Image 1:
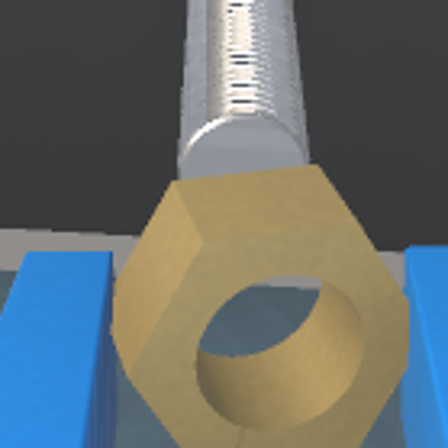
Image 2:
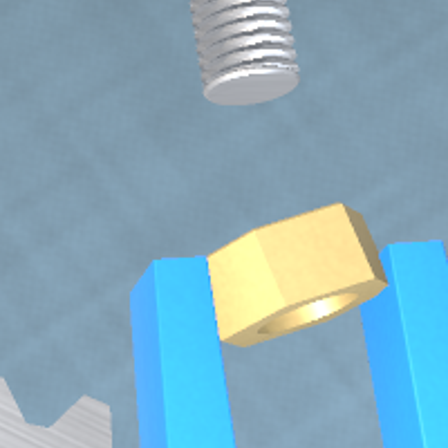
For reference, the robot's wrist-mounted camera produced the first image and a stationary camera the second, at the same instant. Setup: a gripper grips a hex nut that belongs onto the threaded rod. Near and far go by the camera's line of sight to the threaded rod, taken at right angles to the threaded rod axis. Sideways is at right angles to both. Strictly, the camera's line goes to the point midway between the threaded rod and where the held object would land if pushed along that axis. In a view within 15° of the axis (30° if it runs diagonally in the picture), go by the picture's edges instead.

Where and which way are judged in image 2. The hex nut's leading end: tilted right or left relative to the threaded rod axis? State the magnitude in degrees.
left, 13°
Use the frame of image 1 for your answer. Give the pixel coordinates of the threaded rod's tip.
(244, 176)
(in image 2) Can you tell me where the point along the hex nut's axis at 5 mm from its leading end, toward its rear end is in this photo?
(294, 282)
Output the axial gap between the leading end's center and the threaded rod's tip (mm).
16.6 mm
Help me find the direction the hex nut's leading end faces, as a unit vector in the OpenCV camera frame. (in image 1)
[-0.27, -0.32, 0.91]
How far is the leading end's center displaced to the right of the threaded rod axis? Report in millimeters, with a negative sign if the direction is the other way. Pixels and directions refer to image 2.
-0.1
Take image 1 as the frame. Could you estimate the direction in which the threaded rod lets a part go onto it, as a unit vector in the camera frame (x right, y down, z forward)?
[-0.02, -0.30, 0.95]
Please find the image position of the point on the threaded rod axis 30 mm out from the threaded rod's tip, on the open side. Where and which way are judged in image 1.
(248, 396)
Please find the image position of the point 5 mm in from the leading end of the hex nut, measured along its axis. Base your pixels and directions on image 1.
(265, 324)
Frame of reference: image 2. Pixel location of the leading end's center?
(274, 238)
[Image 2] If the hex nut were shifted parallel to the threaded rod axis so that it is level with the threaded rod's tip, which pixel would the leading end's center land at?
(250, 89)
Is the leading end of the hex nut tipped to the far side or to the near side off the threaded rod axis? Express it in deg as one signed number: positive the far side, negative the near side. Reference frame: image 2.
-6
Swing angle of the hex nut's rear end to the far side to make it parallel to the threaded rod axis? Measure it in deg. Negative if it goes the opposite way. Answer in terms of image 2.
-6
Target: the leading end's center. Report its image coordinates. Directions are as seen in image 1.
(244, 284)
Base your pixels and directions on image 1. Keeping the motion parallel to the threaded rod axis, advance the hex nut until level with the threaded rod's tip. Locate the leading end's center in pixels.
(242, 177)
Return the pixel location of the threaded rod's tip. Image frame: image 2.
(252, 89)
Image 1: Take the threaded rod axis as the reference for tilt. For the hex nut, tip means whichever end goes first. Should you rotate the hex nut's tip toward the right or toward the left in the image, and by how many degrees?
Toward the right, 14°
